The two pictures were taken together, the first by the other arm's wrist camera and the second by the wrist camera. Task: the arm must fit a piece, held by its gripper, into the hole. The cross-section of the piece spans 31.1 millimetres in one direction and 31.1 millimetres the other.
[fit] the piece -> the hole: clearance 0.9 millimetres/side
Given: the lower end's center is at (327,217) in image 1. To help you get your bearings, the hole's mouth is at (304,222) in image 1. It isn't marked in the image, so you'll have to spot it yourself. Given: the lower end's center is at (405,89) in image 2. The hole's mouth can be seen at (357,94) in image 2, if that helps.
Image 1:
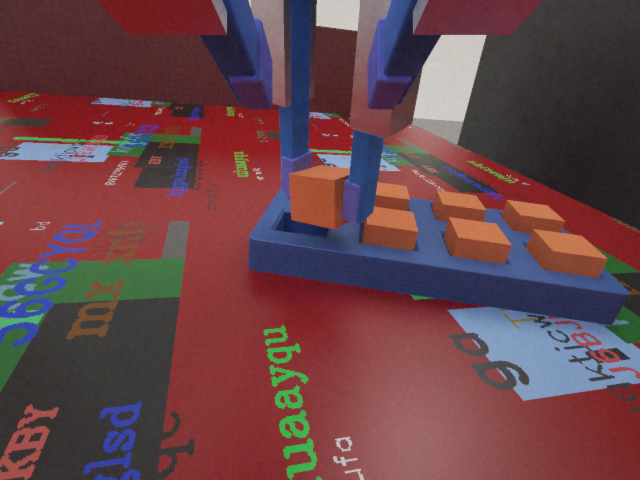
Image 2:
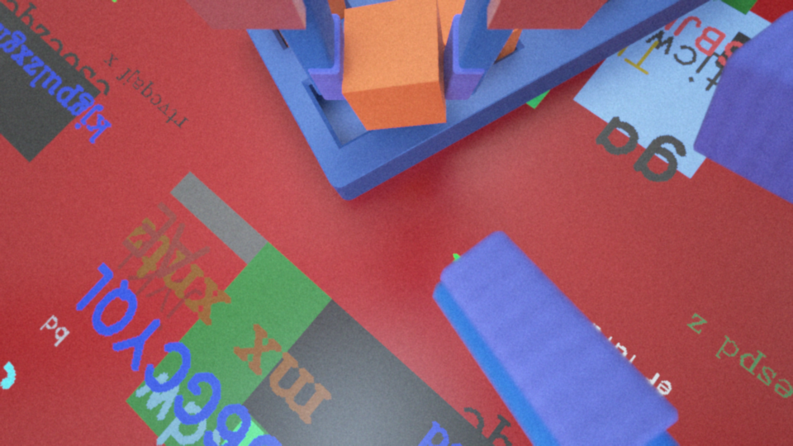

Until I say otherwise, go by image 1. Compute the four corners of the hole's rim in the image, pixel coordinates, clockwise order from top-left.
(284,209), (331,215), (326,236), (274,228)

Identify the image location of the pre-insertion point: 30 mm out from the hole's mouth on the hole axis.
(308,178)

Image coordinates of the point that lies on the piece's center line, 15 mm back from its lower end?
(327,193)

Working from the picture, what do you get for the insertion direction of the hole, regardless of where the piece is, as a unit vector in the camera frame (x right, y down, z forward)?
[-0.10, 0.89, 0.45]

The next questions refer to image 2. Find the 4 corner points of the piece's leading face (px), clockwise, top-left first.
(368,60), (444,49), (446,122), (367,130)

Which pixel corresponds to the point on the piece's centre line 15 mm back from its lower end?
(397,67)

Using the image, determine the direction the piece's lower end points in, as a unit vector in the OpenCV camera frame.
[0.22, 0.19, 0.96]

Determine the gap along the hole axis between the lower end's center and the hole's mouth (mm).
12.4

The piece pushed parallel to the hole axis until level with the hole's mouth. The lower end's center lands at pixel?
(406,105)

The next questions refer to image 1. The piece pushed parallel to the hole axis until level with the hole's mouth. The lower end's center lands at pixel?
(325,235)

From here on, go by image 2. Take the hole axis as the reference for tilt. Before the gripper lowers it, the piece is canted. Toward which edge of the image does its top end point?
Left

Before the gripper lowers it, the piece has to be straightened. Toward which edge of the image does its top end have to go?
Right

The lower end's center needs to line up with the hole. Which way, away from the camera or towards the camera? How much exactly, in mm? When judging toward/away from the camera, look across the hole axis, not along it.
9.7 mm away

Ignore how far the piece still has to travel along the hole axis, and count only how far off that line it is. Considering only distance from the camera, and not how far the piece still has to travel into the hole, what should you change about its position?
Move it farther from the camera

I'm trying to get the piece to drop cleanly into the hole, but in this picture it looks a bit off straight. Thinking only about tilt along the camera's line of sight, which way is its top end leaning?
Away from the camera

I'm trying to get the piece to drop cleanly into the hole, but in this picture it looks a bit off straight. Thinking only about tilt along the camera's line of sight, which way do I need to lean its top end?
Toward the camera

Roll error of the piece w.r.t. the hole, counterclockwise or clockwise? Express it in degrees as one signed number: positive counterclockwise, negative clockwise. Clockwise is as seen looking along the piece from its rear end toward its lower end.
-29

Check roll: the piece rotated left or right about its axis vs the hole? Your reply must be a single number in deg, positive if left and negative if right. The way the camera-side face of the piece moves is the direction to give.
29

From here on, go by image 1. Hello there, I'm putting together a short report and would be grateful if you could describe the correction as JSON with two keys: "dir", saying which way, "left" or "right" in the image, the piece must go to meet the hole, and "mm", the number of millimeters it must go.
{"dir": "left", "mm": 14.4}

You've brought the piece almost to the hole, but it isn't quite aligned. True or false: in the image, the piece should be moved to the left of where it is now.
True
